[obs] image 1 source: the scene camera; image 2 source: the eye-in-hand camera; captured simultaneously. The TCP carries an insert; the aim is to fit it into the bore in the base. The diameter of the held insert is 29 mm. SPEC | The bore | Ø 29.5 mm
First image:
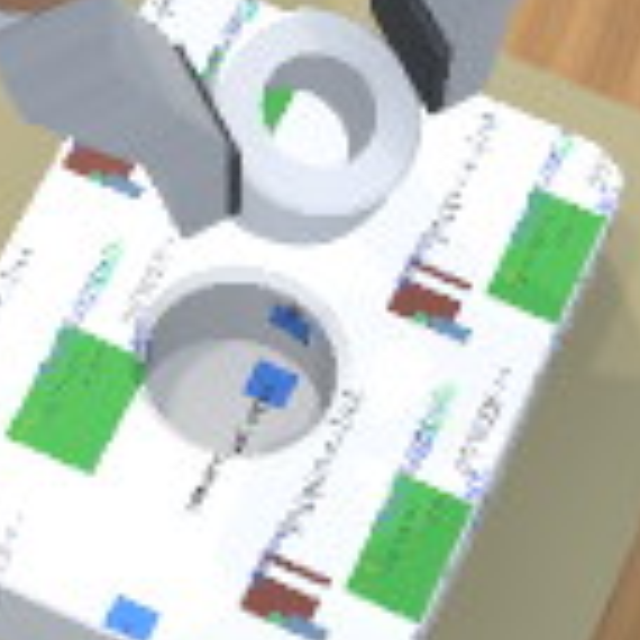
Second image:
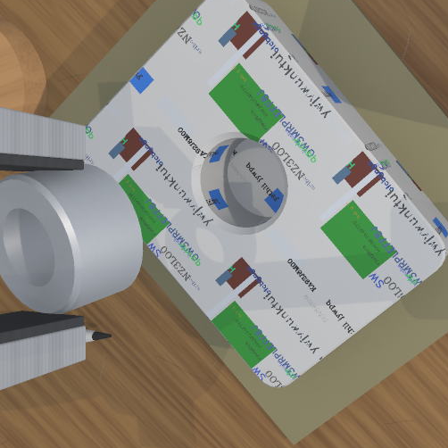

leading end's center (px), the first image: (292, 144)
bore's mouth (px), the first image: (241, 361)
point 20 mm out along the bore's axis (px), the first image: (253, 295)
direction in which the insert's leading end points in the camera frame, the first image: [-0.24, 0.34, 0.91]
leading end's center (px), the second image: (95, 229)
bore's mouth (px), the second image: (238, 184)
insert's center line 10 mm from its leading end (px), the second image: (49, 242)
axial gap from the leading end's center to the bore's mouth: 61.9 mm
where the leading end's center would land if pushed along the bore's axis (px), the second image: (236, 187)
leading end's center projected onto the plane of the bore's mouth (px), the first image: (250, 363)

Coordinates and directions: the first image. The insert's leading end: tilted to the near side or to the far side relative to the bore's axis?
far side

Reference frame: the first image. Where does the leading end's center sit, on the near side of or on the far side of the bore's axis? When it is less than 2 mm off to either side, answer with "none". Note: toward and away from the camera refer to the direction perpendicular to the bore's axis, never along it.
none

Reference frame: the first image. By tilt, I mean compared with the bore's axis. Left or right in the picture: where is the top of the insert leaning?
Right

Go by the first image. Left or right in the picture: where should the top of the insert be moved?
Left

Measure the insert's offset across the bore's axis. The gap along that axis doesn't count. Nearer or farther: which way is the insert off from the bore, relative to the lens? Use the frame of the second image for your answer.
Farther

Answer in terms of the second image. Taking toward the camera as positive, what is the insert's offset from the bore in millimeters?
-1.1 mm

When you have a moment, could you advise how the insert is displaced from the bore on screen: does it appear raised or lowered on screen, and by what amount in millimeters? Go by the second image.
Lowered, 0.9 mm

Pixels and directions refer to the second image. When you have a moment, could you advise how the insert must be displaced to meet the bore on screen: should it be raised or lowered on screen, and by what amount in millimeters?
Raised, 0.9 mm
